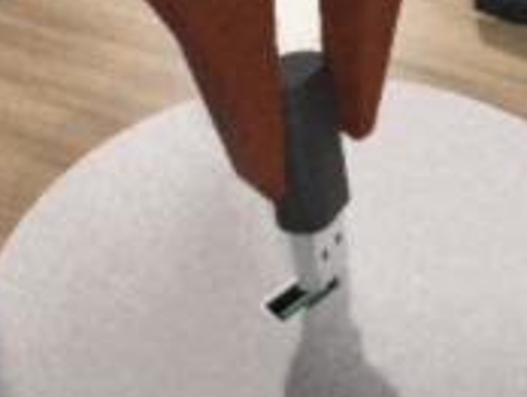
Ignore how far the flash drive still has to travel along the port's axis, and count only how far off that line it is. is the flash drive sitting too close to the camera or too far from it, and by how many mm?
too far from the camera, 2.8 mm
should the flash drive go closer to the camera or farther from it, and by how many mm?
closer to the camera, 2.8 mm
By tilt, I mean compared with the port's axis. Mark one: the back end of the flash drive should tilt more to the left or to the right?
right
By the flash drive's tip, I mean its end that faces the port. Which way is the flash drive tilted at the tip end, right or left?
Right
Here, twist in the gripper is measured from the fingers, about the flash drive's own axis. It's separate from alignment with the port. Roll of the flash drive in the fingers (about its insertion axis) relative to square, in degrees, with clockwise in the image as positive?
-24°
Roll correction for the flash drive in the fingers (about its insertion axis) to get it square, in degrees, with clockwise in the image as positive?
24°
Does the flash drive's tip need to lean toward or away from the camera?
It needs to lean away from the camera.
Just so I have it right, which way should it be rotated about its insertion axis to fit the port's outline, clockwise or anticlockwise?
Clockwise
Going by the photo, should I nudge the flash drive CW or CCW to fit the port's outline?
Nudge it 23° CW.
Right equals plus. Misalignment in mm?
4.5 mm
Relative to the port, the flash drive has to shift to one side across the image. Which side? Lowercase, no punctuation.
left
